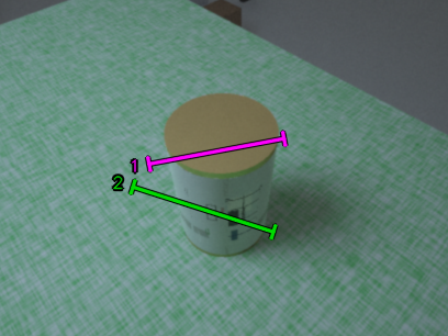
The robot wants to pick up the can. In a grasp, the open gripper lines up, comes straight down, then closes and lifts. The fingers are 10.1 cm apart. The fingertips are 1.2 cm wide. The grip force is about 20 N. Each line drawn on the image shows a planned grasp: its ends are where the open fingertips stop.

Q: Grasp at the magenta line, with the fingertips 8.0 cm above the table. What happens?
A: It's held firmly, and lifts cleanly.
